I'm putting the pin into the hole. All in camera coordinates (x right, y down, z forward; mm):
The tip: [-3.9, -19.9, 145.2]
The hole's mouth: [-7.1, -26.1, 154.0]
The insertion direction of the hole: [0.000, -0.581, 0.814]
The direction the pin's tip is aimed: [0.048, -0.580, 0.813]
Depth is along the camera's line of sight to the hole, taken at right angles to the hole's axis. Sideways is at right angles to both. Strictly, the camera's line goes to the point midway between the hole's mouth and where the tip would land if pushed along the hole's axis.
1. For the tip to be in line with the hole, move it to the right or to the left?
Left
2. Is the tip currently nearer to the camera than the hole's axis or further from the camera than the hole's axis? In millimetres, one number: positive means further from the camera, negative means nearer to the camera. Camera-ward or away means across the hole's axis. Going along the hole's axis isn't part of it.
-0.4
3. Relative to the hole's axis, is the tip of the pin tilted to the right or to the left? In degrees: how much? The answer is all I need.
Right, 3°
